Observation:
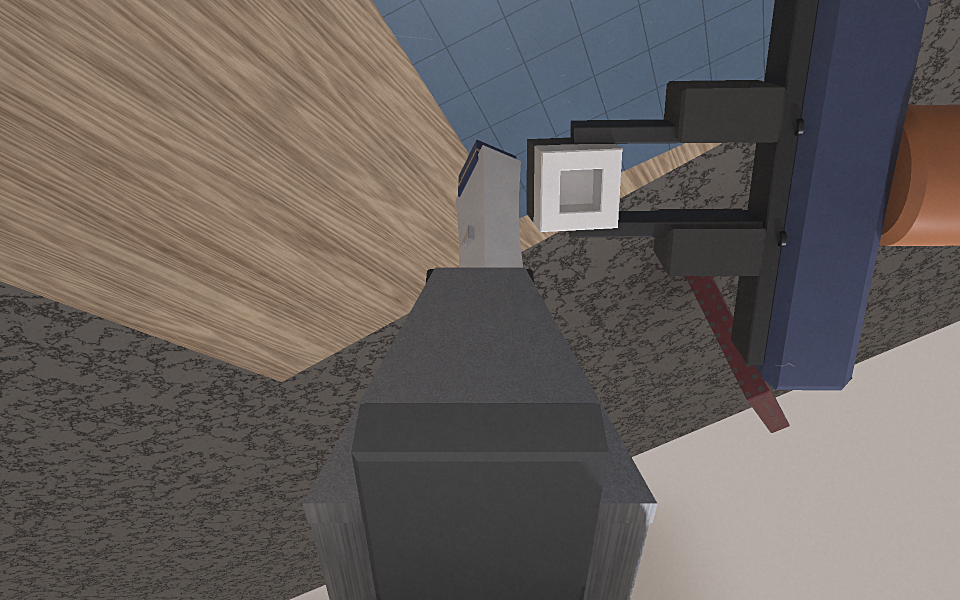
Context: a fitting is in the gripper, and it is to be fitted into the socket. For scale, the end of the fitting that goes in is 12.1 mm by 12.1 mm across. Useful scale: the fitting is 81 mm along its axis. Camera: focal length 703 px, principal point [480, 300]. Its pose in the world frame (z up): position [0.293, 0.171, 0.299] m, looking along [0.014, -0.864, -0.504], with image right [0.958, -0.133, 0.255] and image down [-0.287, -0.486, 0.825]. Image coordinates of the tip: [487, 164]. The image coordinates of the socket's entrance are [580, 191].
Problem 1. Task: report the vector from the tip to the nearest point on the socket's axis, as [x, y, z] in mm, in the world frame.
[25.2, -13.3, 9.9]
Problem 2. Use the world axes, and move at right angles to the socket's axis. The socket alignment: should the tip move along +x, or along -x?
+x
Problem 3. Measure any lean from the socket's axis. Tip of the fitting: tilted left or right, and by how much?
Right by 7°
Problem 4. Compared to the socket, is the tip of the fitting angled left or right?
Right.
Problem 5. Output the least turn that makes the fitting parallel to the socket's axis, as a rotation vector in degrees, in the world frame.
[-14, 9, -7]
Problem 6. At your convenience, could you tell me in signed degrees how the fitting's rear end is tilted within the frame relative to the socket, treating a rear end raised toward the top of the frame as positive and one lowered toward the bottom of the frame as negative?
-16°
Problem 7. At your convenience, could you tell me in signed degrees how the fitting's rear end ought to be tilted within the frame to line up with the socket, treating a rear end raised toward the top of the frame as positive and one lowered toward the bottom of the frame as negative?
+16°
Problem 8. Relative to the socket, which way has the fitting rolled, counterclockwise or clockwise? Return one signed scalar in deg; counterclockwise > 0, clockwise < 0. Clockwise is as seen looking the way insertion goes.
-25
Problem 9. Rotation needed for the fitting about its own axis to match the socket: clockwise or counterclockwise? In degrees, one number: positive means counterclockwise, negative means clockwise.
25
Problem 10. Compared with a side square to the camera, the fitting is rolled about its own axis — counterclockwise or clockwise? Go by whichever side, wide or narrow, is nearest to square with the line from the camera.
clockwise
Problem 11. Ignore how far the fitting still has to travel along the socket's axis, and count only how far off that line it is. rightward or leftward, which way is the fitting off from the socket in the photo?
leftward
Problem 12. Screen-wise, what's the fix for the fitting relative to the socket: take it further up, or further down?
Take it further down on the screen.
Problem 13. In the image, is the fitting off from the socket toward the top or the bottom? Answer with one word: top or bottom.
top
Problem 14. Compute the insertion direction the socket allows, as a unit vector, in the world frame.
[0.00, -0.60, -0.80]
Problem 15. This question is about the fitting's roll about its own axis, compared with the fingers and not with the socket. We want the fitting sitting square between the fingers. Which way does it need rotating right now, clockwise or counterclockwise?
It needs rotating counterclockwise, by 25°.
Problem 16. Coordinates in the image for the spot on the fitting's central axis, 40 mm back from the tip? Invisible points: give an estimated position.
[488, 244]
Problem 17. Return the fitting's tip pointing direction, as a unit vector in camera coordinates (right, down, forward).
[0.00, -0.62, 0.79]
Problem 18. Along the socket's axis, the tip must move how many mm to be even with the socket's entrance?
4.6 mm
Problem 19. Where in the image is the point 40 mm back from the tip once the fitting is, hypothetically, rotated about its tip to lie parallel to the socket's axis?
[510, 199]
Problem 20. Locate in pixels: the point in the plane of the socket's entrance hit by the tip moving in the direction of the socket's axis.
[485, 161]
